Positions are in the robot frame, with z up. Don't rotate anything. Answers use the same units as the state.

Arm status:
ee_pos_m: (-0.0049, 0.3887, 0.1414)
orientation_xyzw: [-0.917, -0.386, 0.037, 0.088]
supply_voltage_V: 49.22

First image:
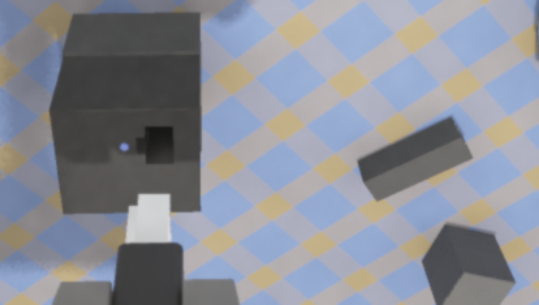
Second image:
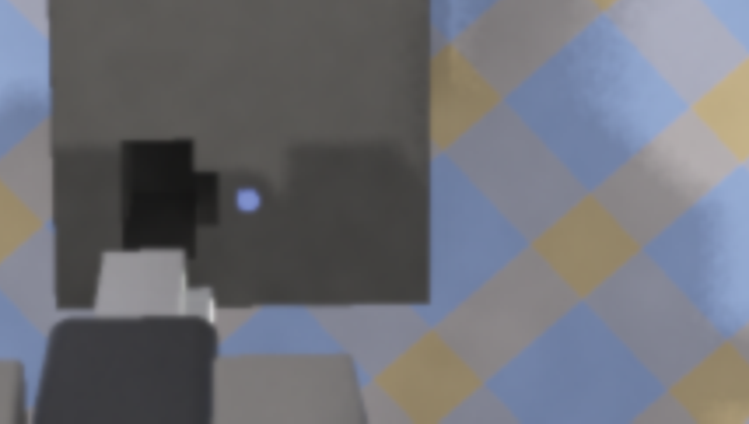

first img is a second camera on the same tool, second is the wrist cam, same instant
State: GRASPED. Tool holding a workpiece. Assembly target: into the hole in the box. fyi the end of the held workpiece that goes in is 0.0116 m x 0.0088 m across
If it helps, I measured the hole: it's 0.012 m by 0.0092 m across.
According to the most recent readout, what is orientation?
[-0.917, -0.386, 0.037, 0.088]
